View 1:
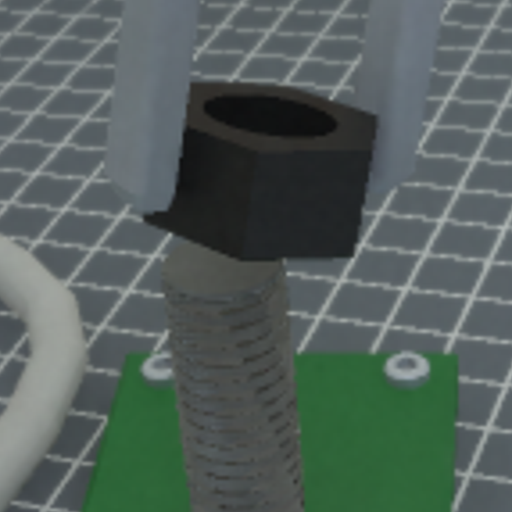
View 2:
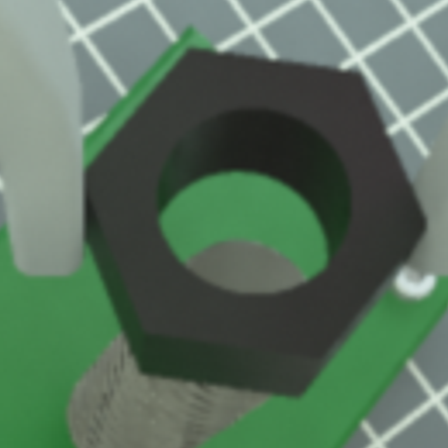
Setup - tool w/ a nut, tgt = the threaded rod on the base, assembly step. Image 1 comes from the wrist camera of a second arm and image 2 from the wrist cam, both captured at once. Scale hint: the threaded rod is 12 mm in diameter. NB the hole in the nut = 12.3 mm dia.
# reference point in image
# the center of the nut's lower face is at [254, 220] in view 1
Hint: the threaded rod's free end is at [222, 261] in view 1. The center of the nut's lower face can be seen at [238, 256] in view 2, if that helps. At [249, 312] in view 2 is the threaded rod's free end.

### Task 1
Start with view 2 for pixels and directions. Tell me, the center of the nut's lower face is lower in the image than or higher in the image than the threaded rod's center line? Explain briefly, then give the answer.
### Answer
Leading end at [238, 256], threaded rod at [249, 312]
Gap along the axis ≈ 4.5 mm
Pushed straight on, it lands at [215, 279]
Its miss has a component of 30.2 px toward the top of the picture
Scale that way ≈ 13.02 px/mm
Offset = 30.2 / 13.02 = 2.3 mm
Answer: Higher
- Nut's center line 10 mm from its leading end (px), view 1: [270, 117]
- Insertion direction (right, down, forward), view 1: [0.05, 0.85, 0.53]
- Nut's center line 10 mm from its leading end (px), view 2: [254, 201]
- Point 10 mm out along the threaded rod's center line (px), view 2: [305, 262]
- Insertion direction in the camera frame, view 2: [-0.28, 0.19, 0.94]
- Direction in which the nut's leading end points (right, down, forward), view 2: [0.00, 0.16, 0.99]
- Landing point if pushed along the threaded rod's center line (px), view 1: [258, 262]
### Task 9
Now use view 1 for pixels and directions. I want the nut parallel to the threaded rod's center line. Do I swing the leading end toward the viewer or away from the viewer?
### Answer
Away
